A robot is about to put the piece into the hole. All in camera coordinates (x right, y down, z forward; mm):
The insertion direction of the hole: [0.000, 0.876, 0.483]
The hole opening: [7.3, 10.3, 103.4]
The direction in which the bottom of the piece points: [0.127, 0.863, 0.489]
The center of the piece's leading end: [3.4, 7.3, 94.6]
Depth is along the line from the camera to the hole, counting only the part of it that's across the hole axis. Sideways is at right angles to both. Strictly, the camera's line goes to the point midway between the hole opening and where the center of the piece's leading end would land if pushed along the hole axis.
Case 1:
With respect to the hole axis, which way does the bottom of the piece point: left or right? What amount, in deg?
Right, 7 deg
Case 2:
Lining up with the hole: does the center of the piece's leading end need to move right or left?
Right
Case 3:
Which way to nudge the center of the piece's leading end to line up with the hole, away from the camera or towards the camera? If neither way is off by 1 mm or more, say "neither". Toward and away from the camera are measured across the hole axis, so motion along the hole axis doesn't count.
Away
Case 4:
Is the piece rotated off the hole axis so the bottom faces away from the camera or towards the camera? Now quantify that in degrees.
Away, 1 deg
